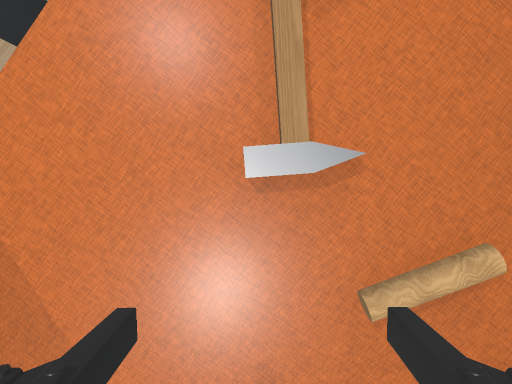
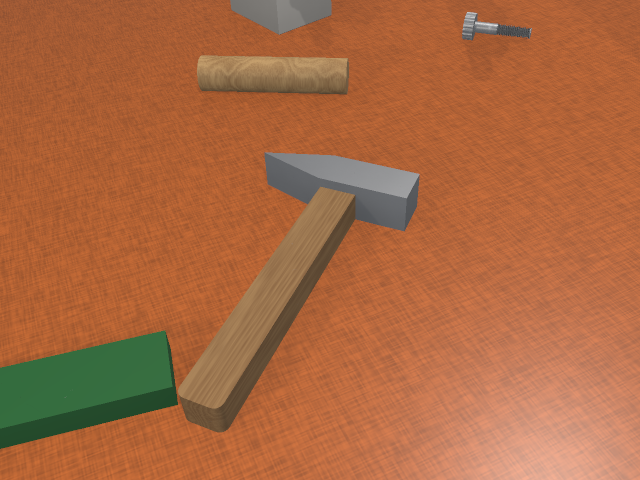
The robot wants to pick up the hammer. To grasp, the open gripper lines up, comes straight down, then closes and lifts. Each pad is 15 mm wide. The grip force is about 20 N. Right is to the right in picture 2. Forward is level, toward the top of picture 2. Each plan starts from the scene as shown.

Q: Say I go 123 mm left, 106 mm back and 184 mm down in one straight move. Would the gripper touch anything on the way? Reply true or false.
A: true

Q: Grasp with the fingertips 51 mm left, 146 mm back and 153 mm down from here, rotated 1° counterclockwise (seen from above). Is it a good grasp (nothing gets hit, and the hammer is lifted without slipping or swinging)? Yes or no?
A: No

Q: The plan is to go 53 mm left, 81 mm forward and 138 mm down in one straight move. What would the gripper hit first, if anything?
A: The rod

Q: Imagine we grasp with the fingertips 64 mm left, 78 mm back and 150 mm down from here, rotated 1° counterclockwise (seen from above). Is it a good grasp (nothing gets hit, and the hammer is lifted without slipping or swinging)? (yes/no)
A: yes
